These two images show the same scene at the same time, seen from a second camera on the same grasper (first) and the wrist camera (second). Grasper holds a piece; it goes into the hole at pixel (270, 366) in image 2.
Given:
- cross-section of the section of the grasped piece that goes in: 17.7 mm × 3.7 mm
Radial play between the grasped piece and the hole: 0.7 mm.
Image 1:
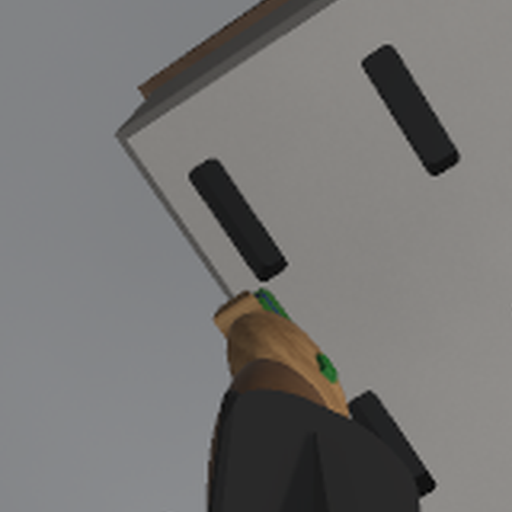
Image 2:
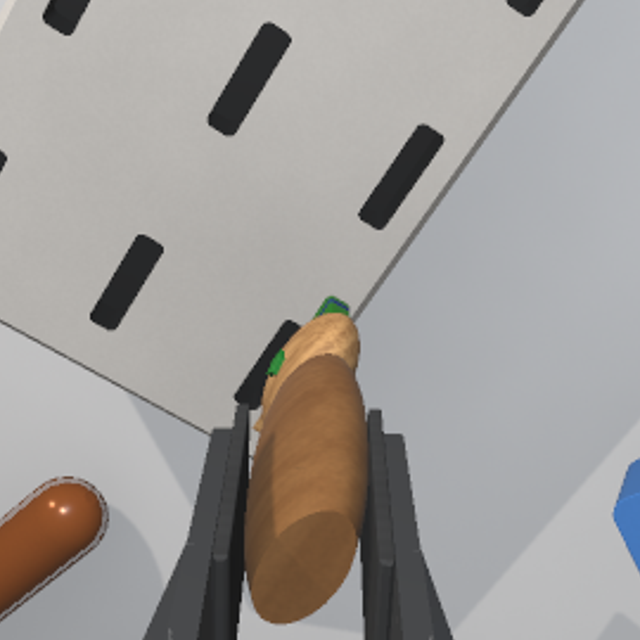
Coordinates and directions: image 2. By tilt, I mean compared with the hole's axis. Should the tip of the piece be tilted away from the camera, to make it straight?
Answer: No
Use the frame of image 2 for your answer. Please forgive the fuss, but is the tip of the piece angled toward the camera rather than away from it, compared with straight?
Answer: No
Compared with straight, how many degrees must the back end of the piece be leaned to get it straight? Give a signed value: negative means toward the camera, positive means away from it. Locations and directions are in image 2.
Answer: +4°
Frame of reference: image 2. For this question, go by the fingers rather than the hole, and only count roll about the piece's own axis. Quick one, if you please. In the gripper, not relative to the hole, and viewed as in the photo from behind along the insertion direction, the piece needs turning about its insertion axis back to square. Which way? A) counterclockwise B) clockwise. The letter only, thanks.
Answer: A
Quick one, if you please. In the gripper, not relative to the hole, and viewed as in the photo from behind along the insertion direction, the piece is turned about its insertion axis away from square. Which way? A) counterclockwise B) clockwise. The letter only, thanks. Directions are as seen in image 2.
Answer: B
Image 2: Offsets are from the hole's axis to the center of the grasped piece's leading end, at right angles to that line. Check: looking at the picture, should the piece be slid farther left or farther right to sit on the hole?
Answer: Farther left
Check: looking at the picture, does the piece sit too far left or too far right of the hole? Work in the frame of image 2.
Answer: Too far right
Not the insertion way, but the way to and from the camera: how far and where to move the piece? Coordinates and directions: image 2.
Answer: 13.3 mm farther from the camera
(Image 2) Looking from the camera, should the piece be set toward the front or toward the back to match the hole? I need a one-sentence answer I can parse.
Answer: It should be set toward the back.
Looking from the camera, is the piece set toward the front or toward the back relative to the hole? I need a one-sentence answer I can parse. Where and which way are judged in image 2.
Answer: It is set toward the front.
